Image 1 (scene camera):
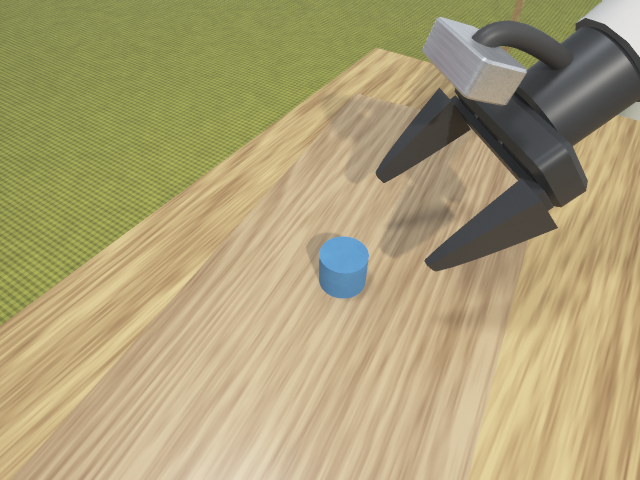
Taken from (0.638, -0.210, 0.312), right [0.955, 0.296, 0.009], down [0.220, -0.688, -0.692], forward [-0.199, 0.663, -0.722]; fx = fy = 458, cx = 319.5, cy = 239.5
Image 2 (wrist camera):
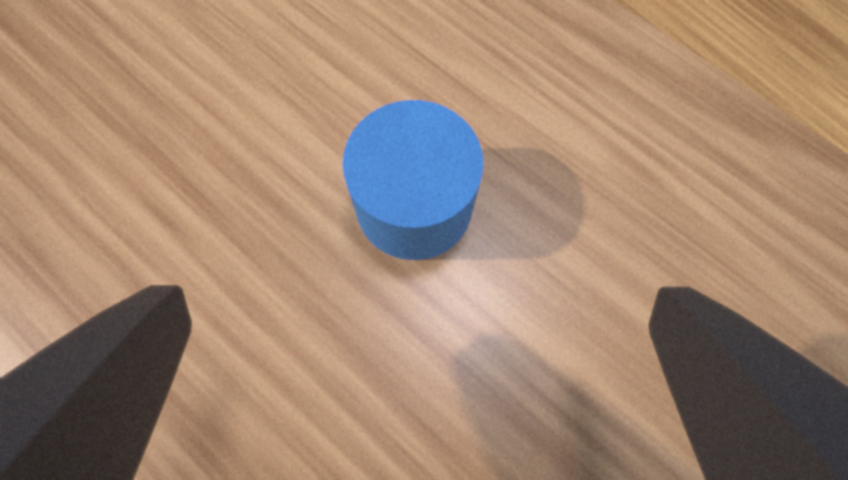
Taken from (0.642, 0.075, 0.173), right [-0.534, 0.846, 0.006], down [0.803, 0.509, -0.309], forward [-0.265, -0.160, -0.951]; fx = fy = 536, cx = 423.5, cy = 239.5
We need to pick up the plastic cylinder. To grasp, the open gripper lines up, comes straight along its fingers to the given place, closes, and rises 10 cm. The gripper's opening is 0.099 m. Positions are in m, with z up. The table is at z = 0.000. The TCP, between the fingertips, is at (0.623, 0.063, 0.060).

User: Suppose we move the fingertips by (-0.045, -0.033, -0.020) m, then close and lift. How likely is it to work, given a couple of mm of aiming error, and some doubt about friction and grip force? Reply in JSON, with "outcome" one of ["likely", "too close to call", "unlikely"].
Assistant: {"outcome": "unlikely"}
